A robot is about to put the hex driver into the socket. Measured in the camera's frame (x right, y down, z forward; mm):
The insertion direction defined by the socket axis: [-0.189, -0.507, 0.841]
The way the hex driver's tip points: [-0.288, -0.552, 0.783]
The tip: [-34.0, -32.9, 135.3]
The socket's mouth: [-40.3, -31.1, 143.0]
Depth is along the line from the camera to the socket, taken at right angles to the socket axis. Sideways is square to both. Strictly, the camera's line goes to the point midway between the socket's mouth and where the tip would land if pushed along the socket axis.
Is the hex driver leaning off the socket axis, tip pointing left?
yes
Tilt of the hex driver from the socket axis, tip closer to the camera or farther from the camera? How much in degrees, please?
closer, 2.4 deg
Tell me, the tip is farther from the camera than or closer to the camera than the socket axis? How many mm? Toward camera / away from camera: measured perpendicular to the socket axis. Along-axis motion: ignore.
closer, 6.5 mm
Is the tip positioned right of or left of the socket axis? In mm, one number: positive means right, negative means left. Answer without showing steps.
3.6
